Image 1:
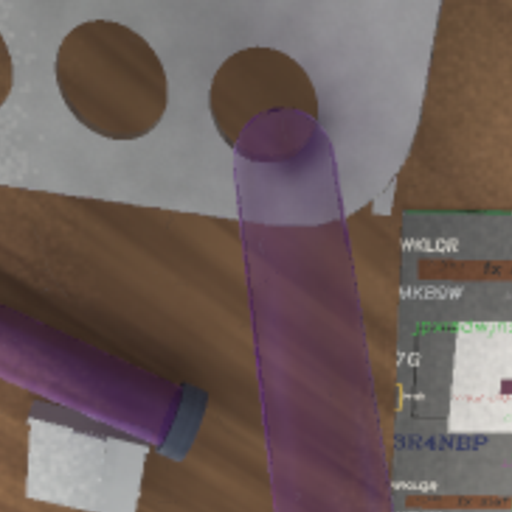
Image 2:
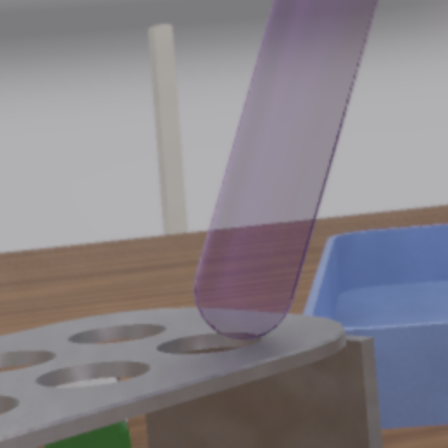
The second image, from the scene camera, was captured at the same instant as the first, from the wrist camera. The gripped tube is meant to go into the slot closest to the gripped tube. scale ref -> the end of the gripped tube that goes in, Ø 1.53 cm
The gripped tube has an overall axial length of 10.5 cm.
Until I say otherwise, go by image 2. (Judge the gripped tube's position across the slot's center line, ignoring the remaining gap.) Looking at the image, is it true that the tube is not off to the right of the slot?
No
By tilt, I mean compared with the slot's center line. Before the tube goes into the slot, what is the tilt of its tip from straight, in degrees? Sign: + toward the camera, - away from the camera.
-6°
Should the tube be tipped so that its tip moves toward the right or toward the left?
Its tip should move toward the right.
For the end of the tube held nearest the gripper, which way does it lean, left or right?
right
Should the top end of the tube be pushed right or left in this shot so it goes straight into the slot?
Left.
